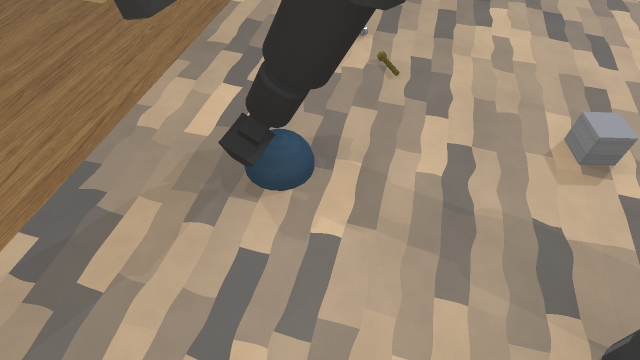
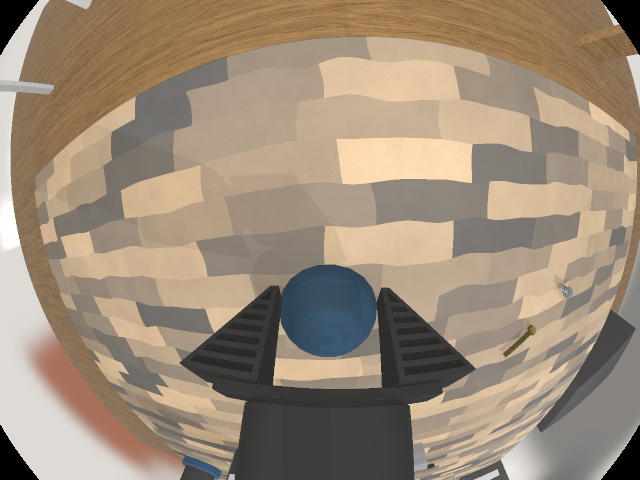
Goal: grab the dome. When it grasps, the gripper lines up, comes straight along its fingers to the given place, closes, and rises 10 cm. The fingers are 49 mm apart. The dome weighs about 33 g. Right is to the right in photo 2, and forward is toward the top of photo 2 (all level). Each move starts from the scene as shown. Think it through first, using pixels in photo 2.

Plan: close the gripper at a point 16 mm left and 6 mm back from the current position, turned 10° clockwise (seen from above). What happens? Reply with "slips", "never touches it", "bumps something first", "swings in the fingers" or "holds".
Open fingertips: (252, 294) and (345, 312)
Their height above the table: 21 mm
Way in: a finger hits the dome at (341, 338).
Answer: bumps something first

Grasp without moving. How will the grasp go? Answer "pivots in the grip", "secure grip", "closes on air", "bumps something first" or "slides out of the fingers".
Open fingertips: (280, 293) and (378, 295)
Their height above the table: 21 mm
Way in: clear.
The fingers overlap it by 10 mm from their tips.
They meet a corner or a slope.
That's too steep for friction to hold.
Answer: slides out of the fingers
